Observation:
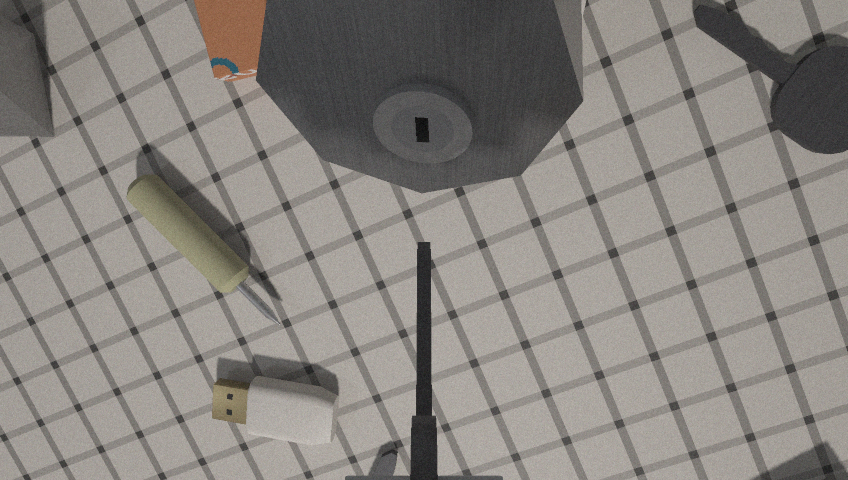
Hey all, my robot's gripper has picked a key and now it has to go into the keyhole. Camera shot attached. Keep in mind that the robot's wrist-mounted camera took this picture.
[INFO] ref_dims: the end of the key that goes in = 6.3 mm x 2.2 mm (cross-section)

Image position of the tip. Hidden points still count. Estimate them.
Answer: (424, 245)
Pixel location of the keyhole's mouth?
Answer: (422, 130)
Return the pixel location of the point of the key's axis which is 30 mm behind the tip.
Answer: (424, 430)
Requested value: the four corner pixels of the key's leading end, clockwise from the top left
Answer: (417, 242), (430, 242), (430, 247), (417, 247)
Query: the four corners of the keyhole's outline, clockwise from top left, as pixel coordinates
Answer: (414, 116), (428, 117), (429, 142), (416, 141)
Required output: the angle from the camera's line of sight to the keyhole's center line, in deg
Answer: 46.4°
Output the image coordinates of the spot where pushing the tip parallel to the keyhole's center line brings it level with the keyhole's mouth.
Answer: (443, 129)
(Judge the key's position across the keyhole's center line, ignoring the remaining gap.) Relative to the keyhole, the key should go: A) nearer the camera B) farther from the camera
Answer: B
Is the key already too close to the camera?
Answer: Yes
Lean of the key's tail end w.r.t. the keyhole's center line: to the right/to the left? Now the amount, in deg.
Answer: Right, 8.3°
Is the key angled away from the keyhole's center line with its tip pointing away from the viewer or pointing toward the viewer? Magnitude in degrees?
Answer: Toward, 2.1°
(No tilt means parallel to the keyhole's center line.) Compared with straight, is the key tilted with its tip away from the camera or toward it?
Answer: It's tilted with its tip toward the camera.
